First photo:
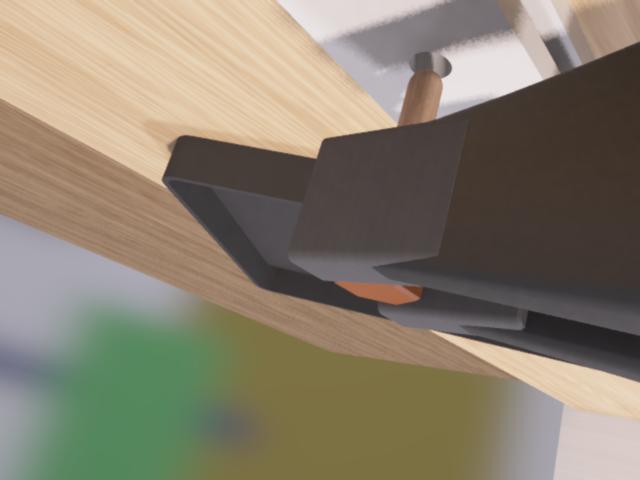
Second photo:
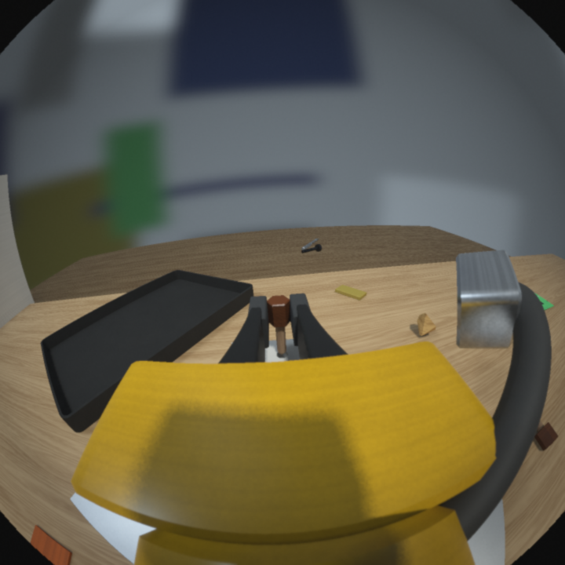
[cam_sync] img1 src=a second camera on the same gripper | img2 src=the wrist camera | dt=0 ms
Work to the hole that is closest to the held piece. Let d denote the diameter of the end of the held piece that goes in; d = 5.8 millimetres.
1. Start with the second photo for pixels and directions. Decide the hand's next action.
It's lined up and straight, so push it straight in.
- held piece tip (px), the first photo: [428, 73]
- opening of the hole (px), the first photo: [430, 66]
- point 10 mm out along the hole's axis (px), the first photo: [417, 117]
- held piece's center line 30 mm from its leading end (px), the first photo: [387, 239]
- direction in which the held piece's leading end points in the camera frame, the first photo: [0.26, -0.92, 0.29]
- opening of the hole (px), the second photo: [282, 354]
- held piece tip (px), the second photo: [282, 352]
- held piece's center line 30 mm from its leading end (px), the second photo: [279, 312]
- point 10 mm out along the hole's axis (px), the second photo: [281, 342]
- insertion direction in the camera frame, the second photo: [0.05, 0.91, 0.40]
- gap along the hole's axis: 1 mm
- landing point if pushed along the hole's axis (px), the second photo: [282, 354]
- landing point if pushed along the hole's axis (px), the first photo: [430, 66]

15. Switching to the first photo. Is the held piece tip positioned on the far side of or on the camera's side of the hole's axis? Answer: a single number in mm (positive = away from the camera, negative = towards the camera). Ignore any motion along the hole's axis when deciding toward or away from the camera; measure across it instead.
0

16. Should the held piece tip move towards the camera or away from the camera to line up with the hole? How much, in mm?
0 mm

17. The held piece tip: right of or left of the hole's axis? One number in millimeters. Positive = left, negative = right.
0

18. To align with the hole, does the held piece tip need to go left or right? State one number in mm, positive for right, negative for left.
0
